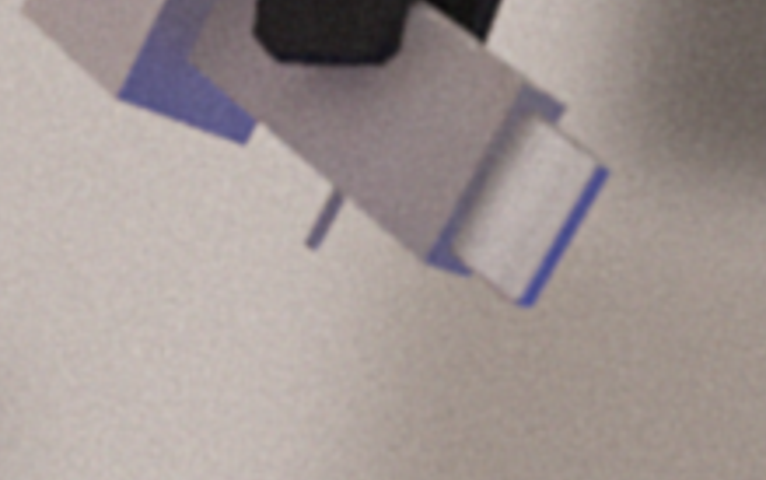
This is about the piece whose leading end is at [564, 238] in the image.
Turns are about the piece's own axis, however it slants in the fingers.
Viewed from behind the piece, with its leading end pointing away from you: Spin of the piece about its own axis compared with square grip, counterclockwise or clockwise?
clockwise
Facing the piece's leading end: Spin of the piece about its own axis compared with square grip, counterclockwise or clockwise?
counterclockwise
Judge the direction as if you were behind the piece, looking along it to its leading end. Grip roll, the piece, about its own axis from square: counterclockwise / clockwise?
clockwise
